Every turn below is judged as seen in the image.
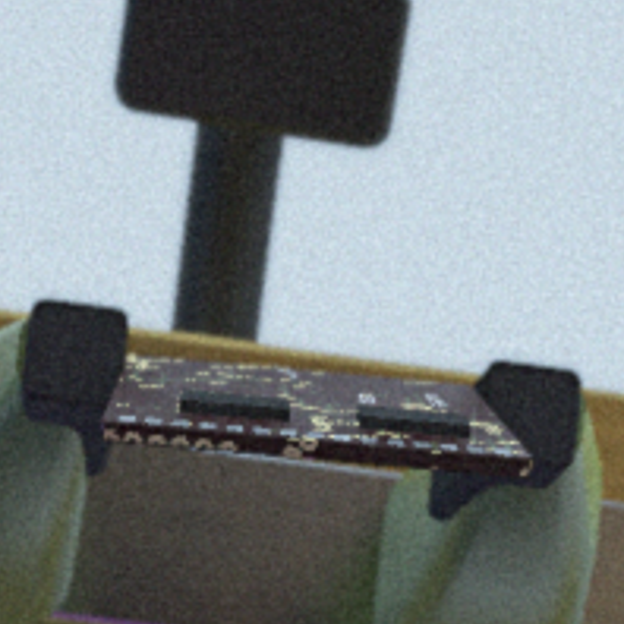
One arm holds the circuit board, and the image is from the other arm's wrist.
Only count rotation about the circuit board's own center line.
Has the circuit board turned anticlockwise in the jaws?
Yes

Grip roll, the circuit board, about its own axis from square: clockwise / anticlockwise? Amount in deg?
3° anticlockwise

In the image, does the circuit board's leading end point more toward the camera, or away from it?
Toward
